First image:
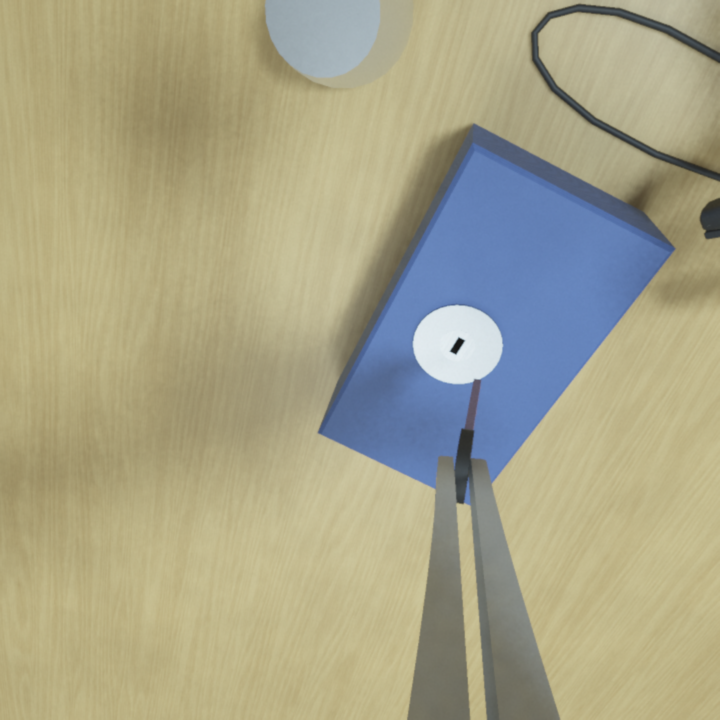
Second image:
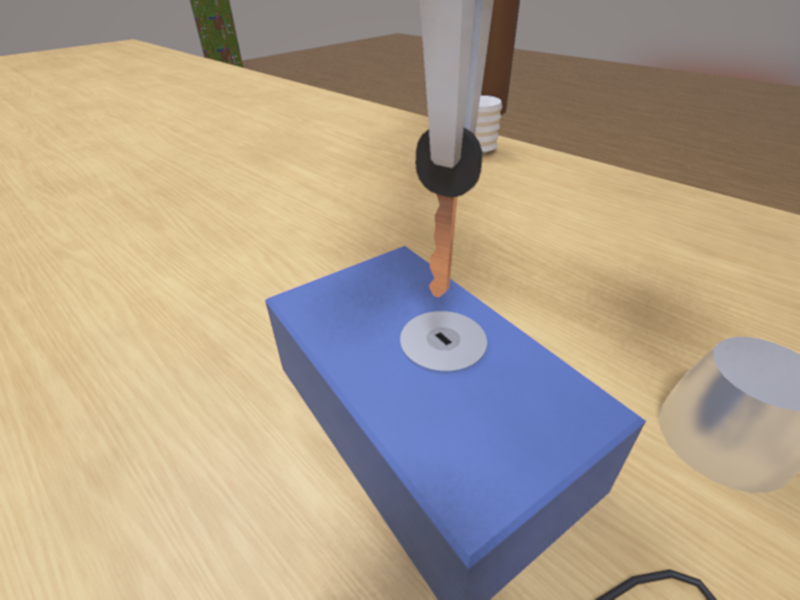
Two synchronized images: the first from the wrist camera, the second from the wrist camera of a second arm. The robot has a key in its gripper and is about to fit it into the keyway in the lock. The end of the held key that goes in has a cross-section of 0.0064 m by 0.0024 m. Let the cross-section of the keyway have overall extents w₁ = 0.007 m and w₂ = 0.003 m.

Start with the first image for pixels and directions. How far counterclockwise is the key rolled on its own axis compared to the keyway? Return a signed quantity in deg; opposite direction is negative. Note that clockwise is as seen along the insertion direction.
+24

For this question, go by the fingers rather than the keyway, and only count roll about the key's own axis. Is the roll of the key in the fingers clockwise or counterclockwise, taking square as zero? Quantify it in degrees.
0°

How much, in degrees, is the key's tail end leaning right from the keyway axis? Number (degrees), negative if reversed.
-5

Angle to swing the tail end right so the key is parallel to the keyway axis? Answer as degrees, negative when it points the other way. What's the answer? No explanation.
+5
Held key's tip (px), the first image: (477, 382)
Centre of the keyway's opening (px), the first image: (457, 345)
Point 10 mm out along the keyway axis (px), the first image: (456, 359)
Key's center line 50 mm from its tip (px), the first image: (459, 485)
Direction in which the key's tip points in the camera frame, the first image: [0.25, -0.47, 0.85]
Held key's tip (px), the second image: (437, 294)
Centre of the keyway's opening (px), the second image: (443, 338)
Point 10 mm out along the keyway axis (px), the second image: (444, 317)
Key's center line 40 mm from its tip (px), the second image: (447, 169)
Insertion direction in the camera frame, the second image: [0.02, 0.79, 0.62]
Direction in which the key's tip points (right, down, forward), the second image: [-0.02, 0.83, 0.55]
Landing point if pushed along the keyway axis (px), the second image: (435, 350)
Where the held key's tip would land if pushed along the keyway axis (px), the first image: (477, 346)
